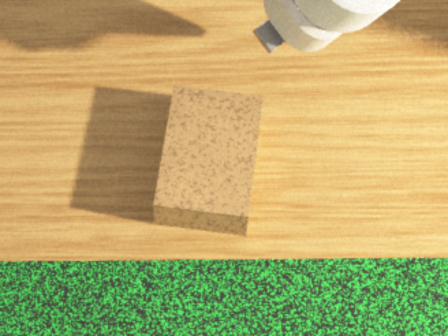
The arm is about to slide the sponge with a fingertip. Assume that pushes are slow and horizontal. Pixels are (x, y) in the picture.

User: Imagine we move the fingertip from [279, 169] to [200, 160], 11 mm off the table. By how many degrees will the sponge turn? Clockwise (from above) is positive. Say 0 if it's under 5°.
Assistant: 0
